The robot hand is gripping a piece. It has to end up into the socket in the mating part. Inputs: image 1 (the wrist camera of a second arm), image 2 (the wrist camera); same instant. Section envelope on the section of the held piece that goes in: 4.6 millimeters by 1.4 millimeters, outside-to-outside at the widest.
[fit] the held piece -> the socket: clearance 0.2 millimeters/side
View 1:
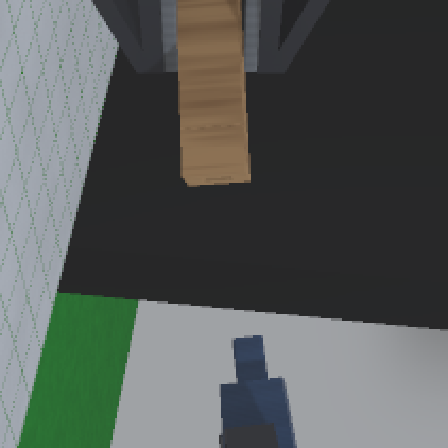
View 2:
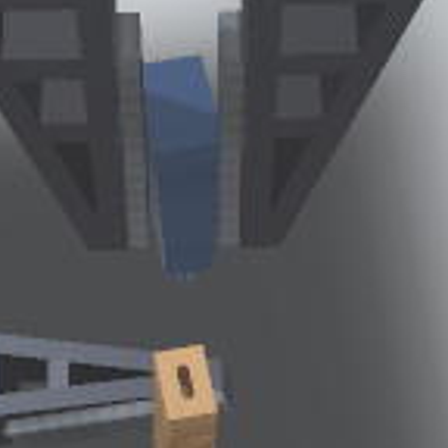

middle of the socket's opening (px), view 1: (216, 179)
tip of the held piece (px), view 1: (247, 337)
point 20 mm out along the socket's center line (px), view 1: (222, 310)
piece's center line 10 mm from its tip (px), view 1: (255, 407)
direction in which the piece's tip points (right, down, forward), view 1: [-0.11, -0.93, 0.35]
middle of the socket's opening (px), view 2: (185, 381)
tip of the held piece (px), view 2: (182, 270)
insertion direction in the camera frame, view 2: [-0.02, 0.52, 0.86]
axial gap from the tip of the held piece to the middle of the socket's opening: 24 mm
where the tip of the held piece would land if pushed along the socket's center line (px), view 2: (179, 357)
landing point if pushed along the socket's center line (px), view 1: (239, 177)
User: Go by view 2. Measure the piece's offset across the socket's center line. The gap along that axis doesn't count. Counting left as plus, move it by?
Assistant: -1 mm
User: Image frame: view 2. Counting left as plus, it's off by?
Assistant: 1 mm
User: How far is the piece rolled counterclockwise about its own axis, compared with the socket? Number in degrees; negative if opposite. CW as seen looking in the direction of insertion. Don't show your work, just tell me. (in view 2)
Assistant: -0.1
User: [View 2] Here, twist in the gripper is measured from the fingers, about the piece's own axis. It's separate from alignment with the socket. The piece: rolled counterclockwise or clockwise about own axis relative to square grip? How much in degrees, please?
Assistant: counterclockwise, 10.2°
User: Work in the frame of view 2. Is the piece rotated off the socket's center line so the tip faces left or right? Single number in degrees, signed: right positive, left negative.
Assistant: 1.9
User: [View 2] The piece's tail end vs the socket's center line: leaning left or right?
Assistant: left
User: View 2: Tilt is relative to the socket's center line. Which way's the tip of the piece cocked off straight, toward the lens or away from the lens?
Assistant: Toward
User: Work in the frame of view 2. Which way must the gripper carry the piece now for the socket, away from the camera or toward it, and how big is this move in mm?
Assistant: Toward the camera, 3 mm.
